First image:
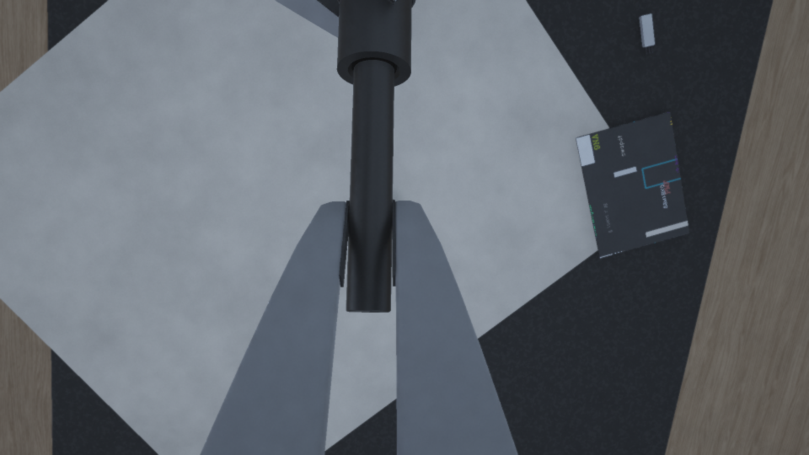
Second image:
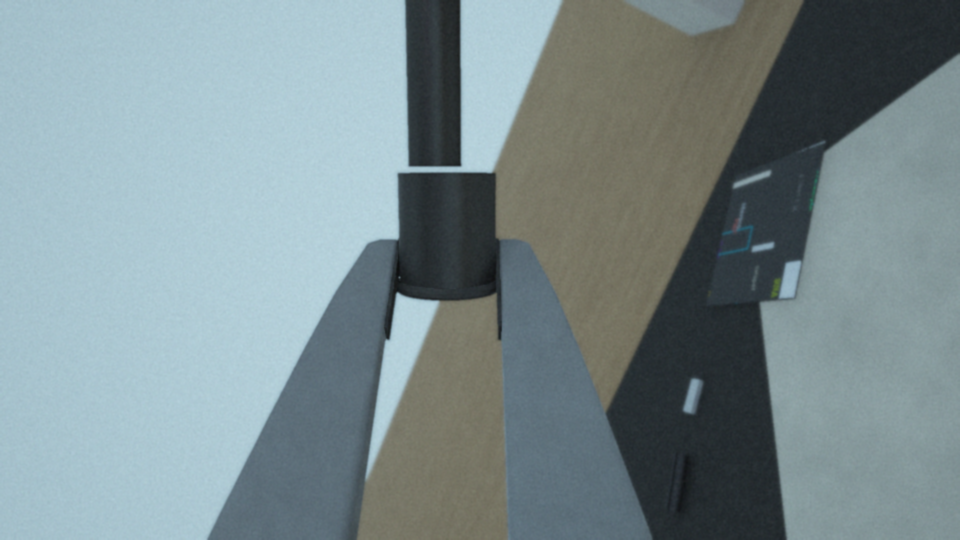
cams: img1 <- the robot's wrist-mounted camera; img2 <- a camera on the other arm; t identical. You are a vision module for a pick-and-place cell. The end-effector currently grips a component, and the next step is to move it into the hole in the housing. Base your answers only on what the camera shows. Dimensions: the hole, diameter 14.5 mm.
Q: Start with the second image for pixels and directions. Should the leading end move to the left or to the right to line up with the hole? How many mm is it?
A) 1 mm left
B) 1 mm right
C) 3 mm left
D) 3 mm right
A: D

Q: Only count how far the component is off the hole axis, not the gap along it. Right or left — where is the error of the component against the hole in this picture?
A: Left
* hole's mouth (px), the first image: [374, 71]
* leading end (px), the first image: [374, 70]
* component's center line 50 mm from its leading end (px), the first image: [370, 226]
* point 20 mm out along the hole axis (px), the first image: [372, 130]
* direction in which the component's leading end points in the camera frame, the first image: [0.01, -0.98, 0.19]
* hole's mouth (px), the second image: [446, 172]
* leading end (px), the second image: [435, 166]
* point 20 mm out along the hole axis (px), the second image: [446, 85]
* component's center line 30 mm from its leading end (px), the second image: [433, 34]
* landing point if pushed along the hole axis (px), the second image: [435, 172]
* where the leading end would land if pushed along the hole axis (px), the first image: [374, 66]
